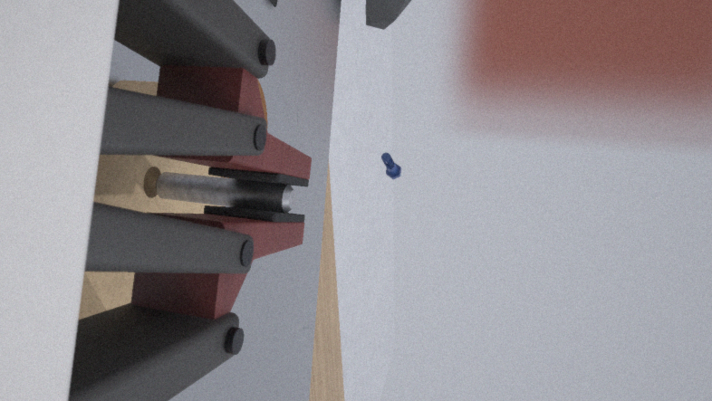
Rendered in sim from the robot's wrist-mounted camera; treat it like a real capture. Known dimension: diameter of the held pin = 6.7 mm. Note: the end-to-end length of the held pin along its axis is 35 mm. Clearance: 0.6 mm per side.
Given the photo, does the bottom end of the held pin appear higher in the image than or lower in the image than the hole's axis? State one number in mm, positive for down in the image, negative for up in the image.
0
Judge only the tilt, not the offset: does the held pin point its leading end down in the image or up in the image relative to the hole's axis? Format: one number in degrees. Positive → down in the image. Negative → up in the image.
-0.1
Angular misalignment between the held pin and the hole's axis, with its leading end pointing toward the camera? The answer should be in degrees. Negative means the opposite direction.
-0.2
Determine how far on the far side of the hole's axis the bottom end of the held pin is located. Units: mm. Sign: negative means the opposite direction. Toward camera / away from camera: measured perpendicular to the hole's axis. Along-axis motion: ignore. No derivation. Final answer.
0
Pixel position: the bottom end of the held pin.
[160, 184]
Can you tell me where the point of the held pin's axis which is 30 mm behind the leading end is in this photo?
[272, 197]
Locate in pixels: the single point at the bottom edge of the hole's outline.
[151, 198]
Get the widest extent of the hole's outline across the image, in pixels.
32 px
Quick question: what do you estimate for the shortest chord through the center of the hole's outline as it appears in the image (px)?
18 px
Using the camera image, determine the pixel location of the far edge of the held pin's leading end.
[165, 185]
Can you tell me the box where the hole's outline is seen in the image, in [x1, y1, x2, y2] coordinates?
[143, 166, 161, 197]
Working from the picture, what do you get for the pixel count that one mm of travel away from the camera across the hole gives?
2.3
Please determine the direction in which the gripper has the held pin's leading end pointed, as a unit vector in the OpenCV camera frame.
[-0.95, -0.09, 0.31]
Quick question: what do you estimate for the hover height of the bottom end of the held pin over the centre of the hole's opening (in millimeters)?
2 mm
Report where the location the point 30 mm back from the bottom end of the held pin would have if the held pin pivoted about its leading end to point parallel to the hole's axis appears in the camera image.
[272, 197]
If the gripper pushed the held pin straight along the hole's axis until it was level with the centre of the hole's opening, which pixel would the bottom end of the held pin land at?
[151, 183]
